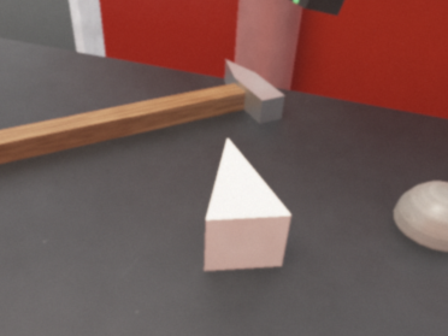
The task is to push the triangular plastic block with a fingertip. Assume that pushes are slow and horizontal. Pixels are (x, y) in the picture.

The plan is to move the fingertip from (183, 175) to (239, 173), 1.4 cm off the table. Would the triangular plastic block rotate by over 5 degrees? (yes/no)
yes
